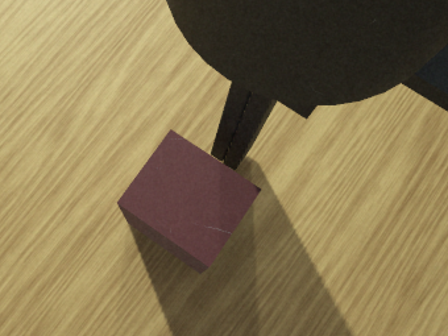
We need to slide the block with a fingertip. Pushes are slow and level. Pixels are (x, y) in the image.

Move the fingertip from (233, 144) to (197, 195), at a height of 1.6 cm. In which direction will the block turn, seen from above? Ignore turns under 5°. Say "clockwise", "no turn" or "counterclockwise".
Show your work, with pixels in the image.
In the image, it goes mostly down.
The center of mass is at (186, 208).
The push's line passes through the center of mass.
Pushing down, through the center of mass, slides it with almost no turn.
Answer: no turn
